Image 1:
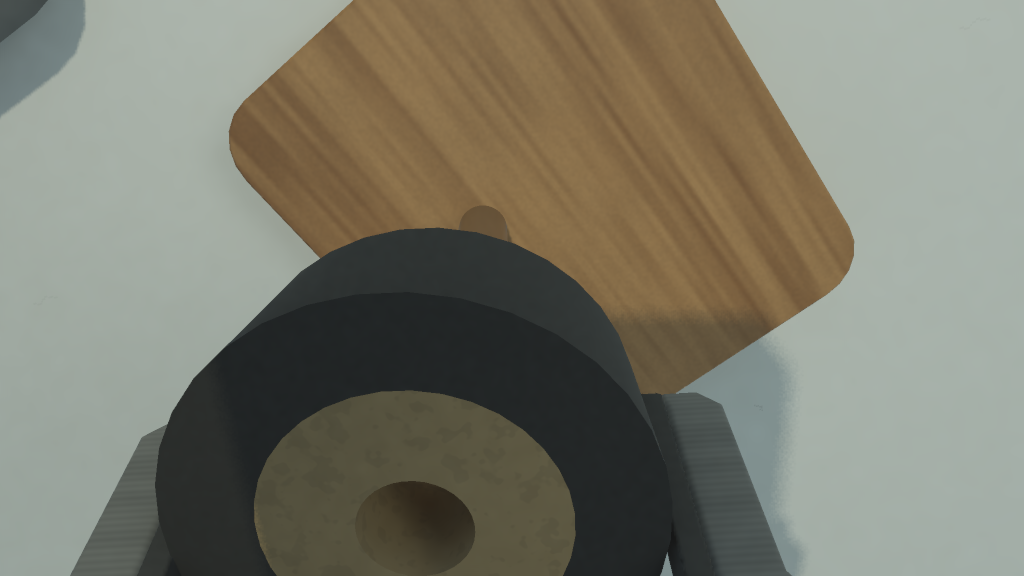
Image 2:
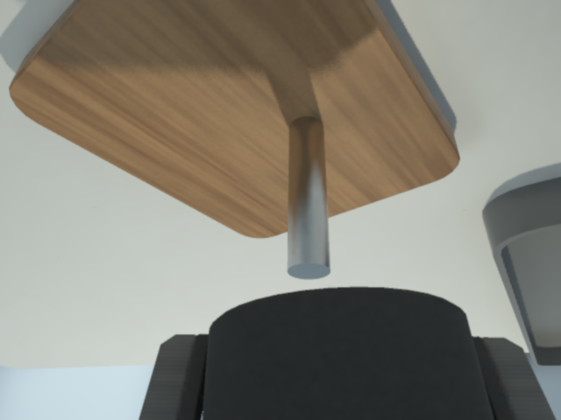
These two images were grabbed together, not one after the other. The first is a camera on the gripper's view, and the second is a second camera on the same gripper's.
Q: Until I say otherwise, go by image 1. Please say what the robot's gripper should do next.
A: Tilt the held object's rear end 2° right, pivoting on its leading end. Move the held object 2.6 mm right and 6.6 mm toward the camera. Then push it straight on.
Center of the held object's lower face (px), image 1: (441, 412)
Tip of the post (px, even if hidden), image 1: (477, 310)
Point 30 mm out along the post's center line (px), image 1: (465, 473)
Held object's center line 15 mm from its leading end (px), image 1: (418, 514)
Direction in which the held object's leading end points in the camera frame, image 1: [0.01, -0.36, 0.93]
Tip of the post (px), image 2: (308, 271)
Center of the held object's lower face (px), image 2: (333, 327)
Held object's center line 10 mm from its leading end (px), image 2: (339, 395)
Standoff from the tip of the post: 12.0 mm
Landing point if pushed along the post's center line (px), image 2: (330, 258)
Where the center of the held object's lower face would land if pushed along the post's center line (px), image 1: (449, 358)
